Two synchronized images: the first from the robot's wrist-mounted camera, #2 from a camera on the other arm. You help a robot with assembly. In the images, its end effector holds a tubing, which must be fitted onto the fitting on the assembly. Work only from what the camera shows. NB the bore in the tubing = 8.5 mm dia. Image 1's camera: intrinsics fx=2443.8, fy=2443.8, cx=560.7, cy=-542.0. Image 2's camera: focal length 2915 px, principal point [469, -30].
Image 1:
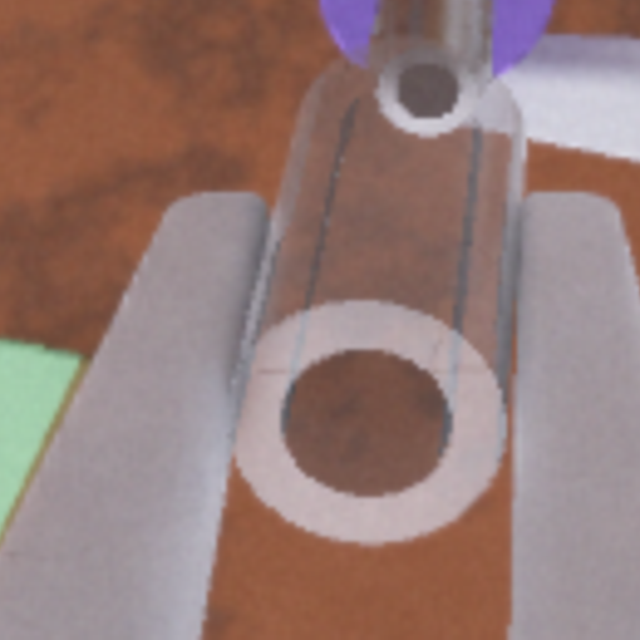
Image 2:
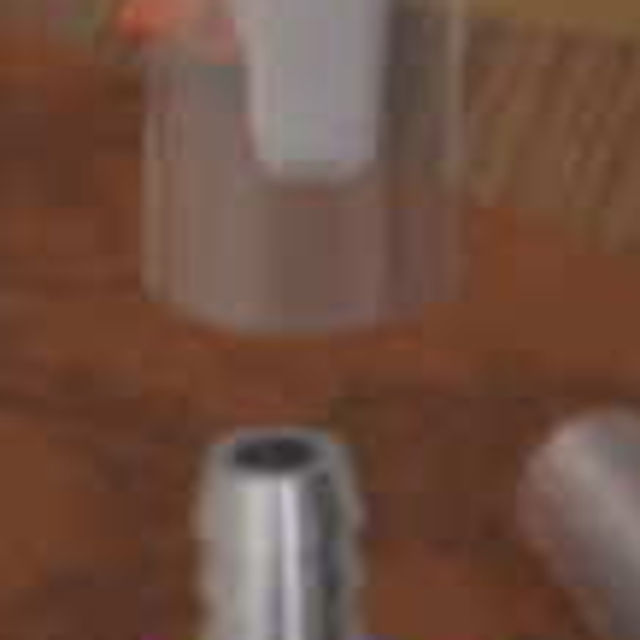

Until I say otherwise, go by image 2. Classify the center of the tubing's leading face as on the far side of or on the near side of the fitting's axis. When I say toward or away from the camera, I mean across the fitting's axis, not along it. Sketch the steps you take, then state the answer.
Image 2: leading end at [300, 288], fitting at [274, 453]
Image 1: leading end at [411, 139], fitting at [427, 91]
Let g be the gap along the axis, d the offset away from image 2's camera, and s the offset to the right in image 2
s ≈ 1.4 mm
In image 2 it looks 7.2 mm out along the axis: 0.93 g + 0.38 d = 7.2
In image 1 it looks -0.7 mm across the axis (right is positive): -1.0 d - 0.04 s = -0.7
Solving: g = 7.5 mm, d = 0.6 mm
Answer: far side
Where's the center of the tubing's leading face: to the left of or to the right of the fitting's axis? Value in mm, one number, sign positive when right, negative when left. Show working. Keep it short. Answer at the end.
Leading end at [300, 288], fitting at [274, 453]
Gap along the axis ≈ 7.5 mm
Pushed straight on, it lands at [305, 446]
Its miss has a component of 30.6 px right
Scale that way ≈ 21.94 px/mm
Offset = 30.6 / 21.94 = 1.4 mm
Answer: 1.4
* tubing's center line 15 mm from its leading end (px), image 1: [388, 285]
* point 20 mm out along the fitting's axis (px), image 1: [410, 289]
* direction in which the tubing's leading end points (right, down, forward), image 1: [0.02, -0.26, 0.97]
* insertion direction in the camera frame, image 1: [-0.01, -0.30, 0.95]
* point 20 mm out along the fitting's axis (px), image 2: [261, 23]
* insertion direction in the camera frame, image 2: [0.01, 0.97, 0.22]
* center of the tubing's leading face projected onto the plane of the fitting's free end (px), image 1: [417, 71]
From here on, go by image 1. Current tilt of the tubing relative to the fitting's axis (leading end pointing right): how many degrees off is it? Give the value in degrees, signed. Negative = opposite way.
2
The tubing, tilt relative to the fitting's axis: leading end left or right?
right
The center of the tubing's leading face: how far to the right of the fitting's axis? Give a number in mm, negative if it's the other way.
-0.7
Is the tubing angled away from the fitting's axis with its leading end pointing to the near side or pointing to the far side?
far side
